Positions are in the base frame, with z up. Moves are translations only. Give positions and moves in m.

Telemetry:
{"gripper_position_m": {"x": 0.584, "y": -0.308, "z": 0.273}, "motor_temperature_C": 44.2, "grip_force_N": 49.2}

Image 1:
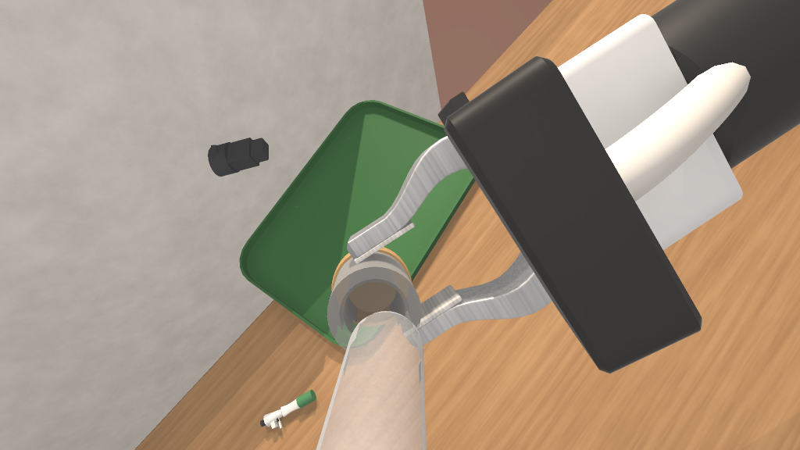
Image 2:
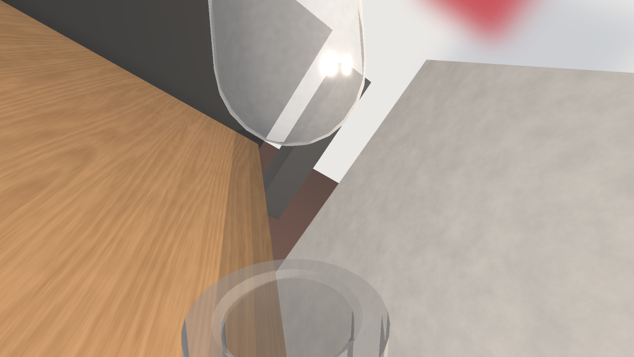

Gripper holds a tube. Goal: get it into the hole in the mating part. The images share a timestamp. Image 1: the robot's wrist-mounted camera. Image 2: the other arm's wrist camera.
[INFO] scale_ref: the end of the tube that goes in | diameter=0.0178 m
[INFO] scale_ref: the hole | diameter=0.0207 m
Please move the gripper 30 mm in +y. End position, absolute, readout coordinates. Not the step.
{"x": 0.584, "y": -0.278, "z": 0.273}
